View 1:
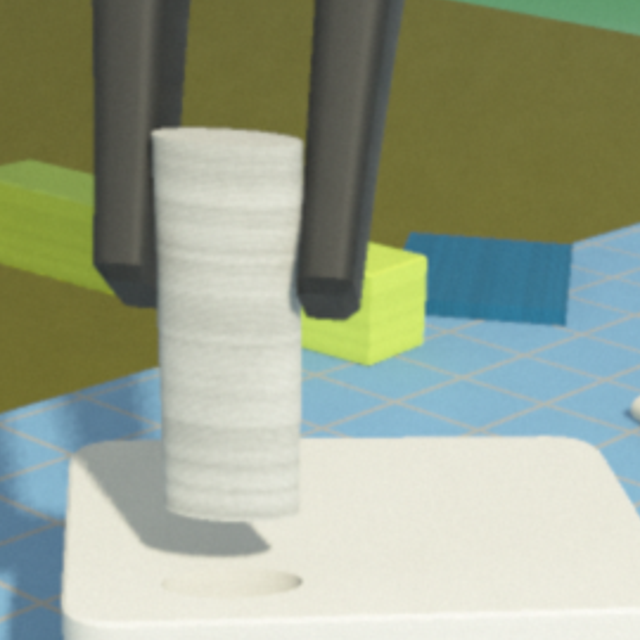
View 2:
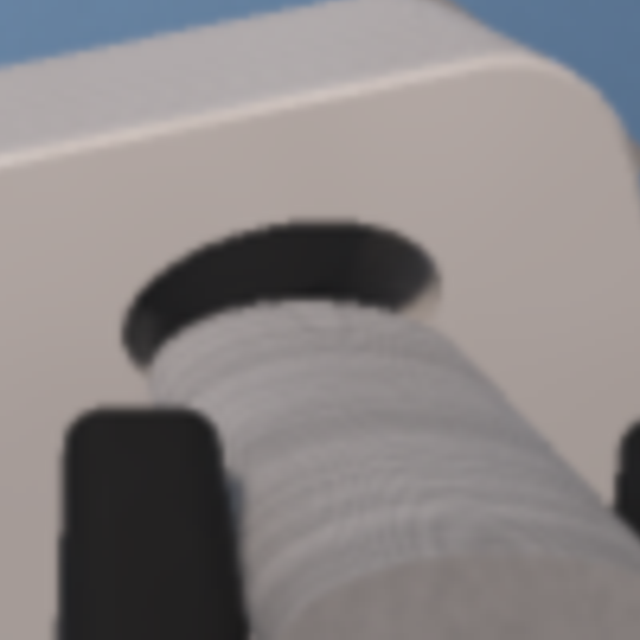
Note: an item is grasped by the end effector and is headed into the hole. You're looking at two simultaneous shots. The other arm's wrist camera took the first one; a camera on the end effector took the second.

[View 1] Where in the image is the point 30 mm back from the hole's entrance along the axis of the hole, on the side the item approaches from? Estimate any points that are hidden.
(230, 361)
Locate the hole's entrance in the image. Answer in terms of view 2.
(282, 309)
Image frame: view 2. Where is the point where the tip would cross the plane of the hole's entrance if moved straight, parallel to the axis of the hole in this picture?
(287, 344)
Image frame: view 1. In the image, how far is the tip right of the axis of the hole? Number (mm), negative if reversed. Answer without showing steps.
0.0
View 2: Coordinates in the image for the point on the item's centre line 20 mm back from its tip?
(379, 482)
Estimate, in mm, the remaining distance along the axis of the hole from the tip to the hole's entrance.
9.7 mm
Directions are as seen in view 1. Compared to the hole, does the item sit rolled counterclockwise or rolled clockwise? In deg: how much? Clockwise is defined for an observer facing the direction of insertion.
12 degrees clockwise
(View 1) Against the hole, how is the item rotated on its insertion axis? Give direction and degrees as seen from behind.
Clockwise 12°
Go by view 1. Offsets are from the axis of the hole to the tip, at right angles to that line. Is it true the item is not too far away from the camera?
No
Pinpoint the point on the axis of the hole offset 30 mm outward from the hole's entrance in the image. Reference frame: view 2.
(374, 441)
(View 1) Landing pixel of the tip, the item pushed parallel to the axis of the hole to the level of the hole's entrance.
(232, 576)
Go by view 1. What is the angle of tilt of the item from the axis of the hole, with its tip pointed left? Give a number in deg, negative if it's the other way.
0
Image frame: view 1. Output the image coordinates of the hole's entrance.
(232, 582)
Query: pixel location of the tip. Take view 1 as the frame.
(231, 508)
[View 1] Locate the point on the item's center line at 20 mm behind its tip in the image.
(230, 359)
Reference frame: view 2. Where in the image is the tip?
(313, 383)
